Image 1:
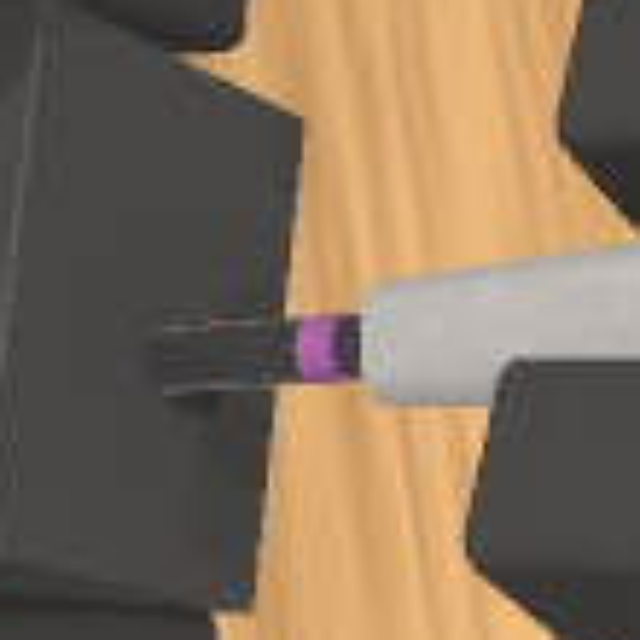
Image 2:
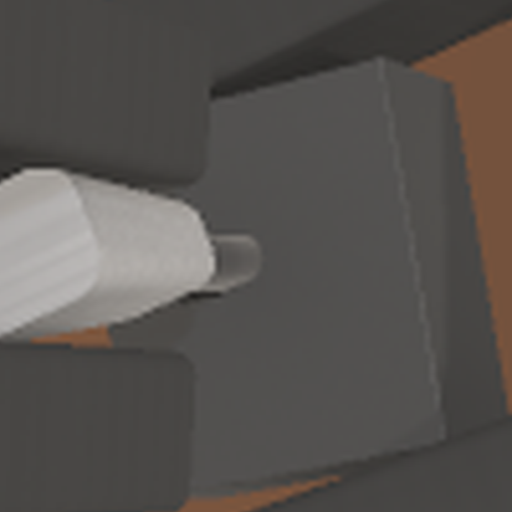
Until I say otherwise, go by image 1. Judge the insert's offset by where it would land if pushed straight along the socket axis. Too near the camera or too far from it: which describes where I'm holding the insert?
Too near the camera.
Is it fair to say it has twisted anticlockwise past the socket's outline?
Yes
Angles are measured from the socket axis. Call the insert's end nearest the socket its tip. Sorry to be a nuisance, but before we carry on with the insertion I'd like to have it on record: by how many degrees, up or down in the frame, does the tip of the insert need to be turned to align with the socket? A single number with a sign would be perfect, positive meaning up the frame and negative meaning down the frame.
+3°
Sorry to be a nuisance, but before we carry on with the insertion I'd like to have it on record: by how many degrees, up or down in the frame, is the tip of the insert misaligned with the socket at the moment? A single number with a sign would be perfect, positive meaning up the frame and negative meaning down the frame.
-3°
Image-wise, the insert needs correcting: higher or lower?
Lower
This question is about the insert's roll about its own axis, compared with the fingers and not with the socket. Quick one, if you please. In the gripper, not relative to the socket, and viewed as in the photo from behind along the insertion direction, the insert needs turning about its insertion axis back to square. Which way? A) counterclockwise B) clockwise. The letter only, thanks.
B
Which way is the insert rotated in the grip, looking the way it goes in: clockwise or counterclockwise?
counterclockwise
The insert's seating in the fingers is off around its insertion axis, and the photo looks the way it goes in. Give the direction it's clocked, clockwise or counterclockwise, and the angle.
counterclockwise, 24°
